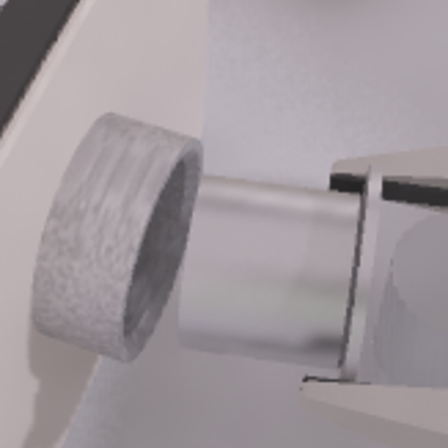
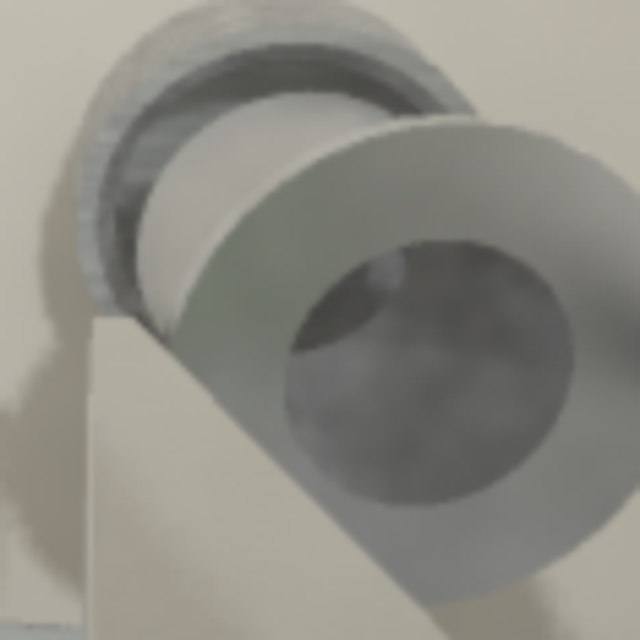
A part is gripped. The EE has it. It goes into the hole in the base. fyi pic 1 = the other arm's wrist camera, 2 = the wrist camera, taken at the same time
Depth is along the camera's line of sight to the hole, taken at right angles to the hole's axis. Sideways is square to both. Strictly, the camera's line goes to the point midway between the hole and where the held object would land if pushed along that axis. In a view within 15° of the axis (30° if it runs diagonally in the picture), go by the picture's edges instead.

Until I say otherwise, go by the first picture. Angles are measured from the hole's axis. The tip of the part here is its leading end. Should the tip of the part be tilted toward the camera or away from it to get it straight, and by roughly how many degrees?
Away from the camera, 5°
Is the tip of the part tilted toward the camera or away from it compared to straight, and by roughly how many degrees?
Toward the camera, 5°
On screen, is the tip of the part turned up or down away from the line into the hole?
down
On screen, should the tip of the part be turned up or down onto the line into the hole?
up
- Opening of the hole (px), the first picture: (163, 251)
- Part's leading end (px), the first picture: (192, 261)
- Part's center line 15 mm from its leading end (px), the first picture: (285, 273)
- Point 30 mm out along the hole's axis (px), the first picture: (341, 307)
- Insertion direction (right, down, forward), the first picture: [-0.94, -0.27, 0.19]
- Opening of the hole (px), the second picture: (286, 224)
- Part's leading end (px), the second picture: (294, 245)
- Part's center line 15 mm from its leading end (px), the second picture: (359, 309)
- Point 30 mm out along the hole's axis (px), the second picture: (345, 360)
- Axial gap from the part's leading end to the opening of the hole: 5 mm
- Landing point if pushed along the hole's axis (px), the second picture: (286, 225)
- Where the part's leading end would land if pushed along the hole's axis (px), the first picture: (163, 251)
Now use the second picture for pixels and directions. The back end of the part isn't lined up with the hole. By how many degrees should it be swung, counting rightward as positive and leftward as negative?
-10°
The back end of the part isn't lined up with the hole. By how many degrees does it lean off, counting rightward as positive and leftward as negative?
+10°
